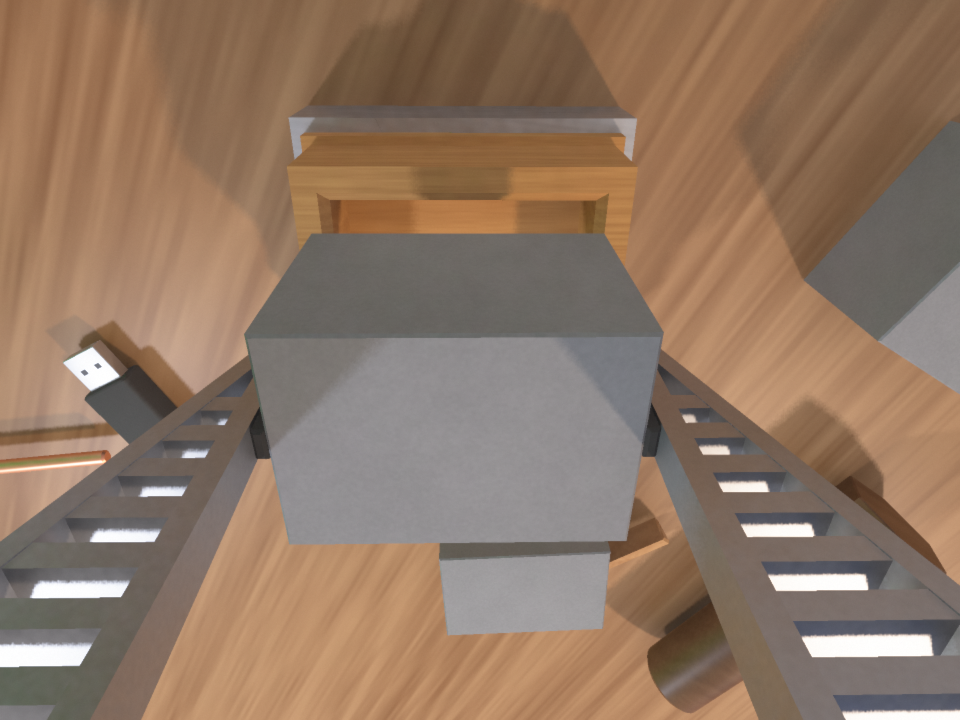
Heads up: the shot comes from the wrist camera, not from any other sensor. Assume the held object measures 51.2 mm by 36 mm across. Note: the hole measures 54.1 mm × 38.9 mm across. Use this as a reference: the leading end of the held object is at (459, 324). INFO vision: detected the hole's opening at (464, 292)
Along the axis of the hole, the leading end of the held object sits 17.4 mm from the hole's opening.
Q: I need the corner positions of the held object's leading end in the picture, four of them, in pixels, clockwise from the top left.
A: (314, 235), (601, 234), (582, 399), (337, 401)
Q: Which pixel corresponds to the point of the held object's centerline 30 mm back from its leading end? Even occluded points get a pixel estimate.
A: (457, 416)
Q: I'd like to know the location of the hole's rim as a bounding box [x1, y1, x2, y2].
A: [327, 202, 598, 369]
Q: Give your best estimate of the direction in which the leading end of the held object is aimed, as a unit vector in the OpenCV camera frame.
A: [-0.02, -0.51, 0.86]
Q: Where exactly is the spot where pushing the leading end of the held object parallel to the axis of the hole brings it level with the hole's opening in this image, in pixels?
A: (460, 287)
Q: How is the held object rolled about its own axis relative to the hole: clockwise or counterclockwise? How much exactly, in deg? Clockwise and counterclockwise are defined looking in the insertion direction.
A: 0°
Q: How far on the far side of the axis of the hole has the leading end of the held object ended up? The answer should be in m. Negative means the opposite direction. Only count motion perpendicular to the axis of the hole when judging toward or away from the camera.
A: -0.0011
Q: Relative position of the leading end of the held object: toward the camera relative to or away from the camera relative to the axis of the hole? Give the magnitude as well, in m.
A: toward, 0.0011 m
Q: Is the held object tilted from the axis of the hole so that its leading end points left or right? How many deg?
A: 0°
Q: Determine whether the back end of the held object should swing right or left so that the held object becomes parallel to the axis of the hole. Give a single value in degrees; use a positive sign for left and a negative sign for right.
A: 0
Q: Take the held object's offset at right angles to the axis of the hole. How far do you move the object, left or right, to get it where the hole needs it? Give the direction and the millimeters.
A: 0.8 mm right
